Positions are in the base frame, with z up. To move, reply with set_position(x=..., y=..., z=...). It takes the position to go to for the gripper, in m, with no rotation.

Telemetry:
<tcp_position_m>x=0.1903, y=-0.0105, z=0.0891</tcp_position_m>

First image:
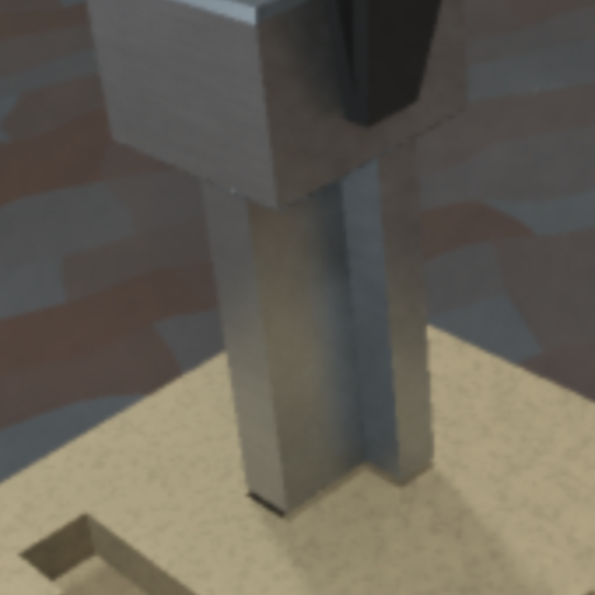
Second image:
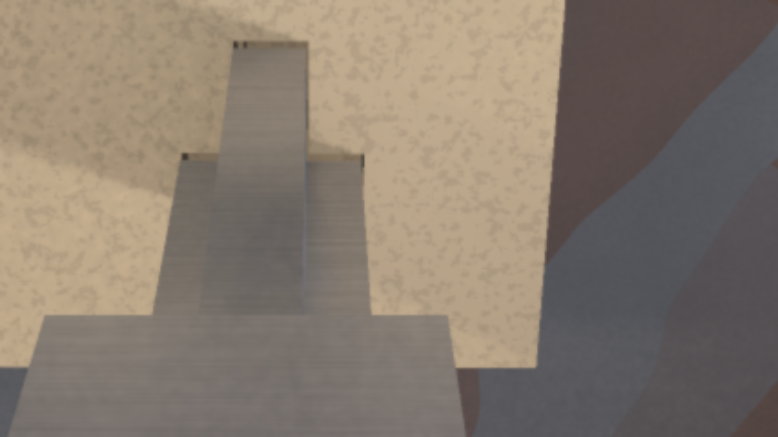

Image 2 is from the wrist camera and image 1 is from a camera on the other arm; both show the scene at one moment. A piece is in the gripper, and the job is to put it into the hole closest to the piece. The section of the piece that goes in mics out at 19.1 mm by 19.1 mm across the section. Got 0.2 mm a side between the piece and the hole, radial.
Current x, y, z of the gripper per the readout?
x=0.1903, y=-0.0105, z=0.0891
